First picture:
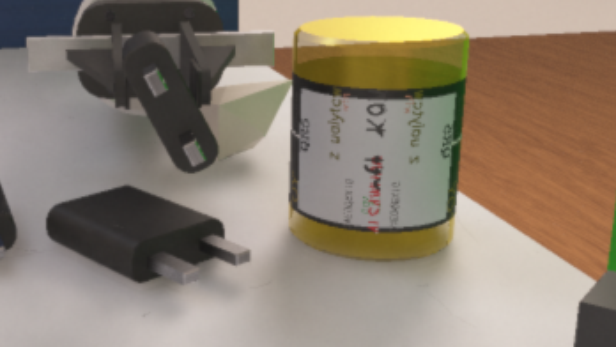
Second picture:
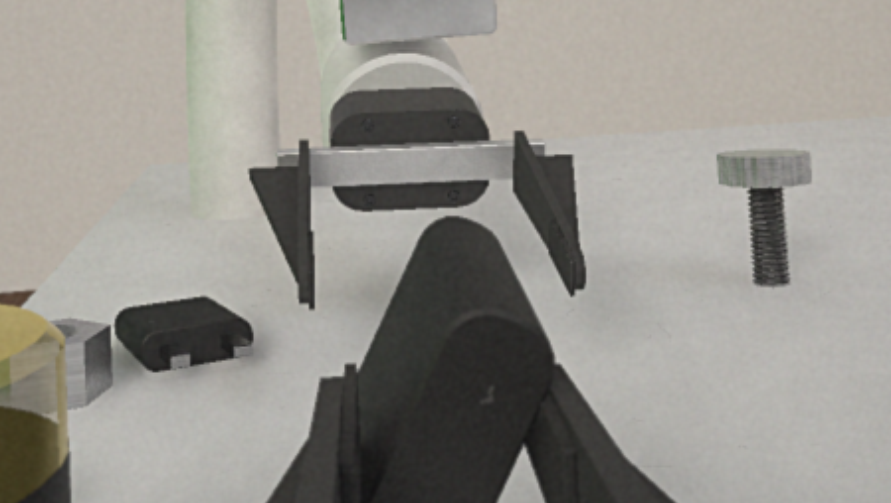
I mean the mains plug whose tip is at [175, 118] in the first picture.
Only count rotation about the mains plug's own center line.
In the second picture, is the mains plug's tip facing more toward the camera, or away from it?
away
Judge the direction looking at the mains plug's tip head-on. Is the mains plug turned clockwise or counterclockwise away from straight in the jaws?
counterclockwise
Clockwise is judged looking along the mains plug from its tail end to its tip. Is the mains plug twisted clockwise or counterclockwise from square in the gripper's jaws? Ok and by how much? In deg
clockwise, 27.3°
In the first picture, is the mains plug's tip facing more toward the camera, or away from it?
toward
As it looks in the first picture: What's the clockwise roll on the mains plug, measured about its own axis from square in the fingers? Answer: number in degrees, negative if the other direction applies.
-27.3
